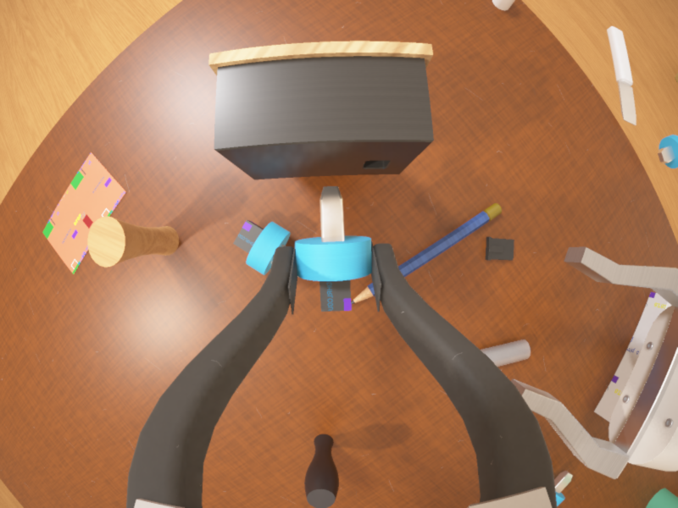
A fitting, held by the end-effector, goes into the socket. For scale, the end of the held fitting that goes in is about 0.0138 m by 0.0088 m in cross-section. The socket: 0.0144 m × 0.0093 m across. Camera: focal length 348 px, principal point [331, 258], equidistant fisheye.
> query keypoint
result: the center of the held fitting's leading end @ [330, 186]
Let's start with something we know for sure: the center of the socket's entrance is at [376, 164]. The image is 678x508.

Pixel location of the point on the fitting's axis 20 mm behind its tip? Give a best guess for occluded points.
[332, 237]
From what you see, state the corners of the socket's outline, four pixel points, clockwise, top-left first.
[366, 160], [391, 160], [385, 168], [362, 168]
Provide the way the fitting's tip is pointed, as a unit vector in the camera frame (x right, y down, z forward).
[-0.05, -0.99, -0.15]
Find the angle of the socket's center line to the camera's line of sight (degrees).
77.9
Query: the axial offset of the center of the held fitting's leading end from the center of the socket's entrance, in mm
7.4
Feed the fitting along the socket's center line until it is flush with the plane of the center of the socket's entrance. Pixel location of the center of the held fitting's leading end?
[329, 168]
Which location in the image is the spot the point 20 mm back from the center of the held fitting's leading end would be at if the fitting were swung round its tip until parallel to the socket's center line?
[332, 237]
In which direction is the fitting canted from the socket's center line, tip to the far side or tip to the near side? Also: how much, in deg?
5.9 degrees to the near side
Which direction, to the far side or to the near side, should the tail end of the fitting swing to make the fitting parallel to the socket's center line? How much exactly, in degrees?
5.9 degrees to the near side
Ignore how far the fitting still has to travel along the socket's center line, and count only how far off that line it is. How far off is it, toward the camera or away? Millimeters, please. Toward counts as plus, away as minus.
-3.0 mm
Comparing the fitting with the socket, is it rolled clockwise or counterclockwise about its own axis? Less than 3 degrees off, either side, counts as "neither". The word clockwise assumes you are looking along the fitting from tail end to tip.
neither
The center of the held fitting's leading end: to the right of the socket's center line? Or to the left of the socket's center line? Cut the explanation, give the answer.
left
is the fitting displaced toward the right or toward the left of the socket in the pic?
toward the left
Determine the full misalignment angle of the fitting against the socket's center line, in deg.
5.9
